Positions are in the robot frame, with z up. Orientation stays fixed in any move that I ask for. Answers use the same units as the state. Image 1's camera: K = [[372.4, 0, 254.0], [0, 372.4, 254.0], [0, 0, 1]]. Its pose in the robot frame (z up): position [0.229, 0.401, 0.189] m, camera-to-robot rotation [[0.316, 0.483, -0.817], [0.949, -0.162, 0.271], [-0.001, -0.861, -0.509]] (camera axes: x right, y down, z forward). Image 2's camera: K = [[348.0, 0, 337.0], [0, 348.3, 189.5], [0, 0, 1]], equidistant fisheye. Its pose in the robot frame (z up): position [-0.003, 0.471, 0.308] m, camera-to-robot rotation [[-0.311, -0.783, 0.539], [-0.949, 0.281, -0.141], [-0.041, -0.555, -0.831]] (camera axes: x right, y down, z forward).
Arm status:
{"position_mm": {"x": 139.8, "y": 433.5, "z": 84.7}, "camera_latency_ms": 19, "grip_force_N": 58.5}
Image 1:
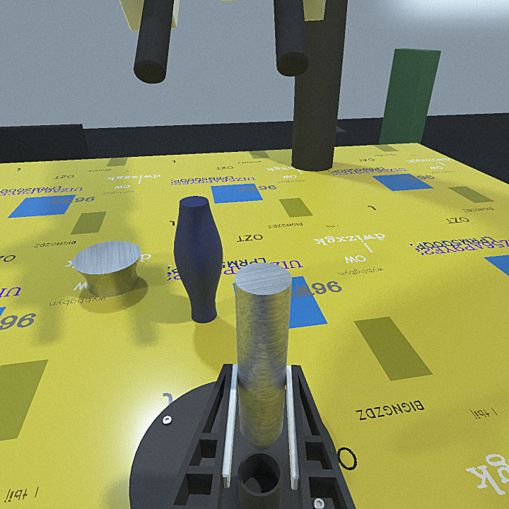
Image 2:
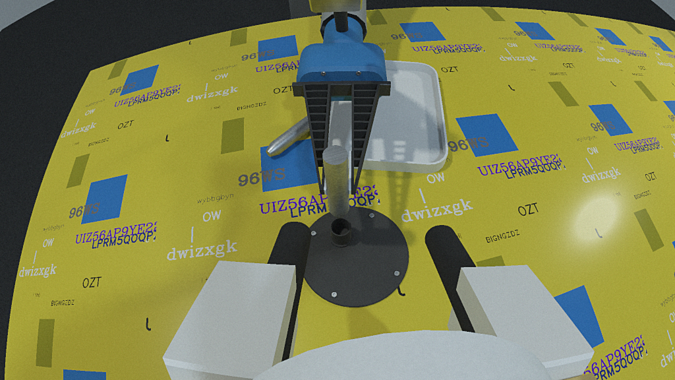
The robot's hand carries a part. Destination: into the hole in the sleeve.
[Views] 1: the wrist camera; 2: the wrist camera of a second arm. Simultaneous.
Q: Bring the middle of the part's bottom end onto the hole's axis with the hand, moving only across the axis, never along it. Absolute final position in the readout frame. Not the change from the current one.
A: {"x": 139.8, "y": 433.5, "z": 84.7}

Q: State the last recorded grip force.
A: 58.5 N
